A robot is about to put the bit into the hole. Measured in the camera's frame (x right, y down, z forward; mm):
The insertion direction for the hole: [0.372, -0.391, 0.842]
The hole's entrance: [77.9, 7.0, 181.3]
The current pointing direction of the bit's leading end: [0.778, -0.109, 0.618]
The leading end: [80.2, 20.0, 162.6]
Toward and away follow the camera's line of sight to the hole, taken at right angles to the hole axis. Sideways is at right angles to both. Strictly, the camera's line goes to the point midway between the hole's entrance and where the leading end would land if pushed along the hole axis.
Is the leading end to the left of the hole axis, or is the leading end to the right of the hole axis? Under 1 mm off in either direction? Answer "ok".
Right
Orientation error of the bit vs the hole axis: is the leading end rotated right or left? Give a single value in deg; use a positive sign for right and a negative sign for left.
27
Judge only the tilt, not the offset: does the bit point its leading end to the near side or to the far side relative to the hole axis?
Far side
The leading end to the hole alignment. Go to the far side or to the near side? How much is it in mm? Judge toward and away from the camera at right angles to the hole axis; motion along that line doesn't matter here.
Near side, 6.0 mm
